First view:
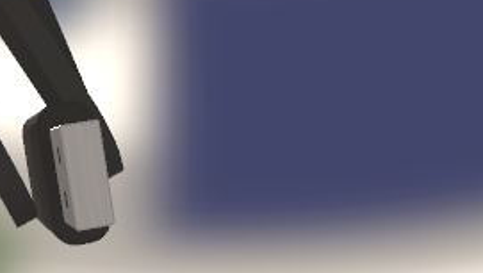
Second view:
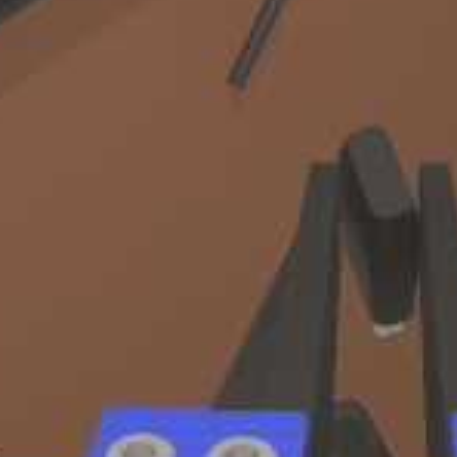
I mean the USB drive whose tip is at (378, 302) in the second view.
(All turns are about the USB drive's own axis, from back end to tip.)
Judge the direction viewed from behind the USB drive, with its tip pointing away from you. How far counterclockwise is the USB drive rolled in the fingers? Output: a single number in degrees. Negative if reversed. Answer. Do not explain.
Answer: 19
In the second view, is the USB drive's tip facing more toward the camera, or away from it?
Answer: Away
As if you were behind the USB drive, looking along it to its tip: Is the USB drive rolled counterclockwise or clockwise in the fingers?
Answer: Counterclockwise
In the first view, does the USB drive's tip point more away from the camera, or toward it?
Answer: Toward
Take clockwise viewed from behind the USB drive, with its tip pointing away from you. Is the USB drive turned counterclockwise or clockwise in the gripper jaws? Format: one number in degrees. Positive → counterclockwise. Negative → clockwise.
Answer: 19
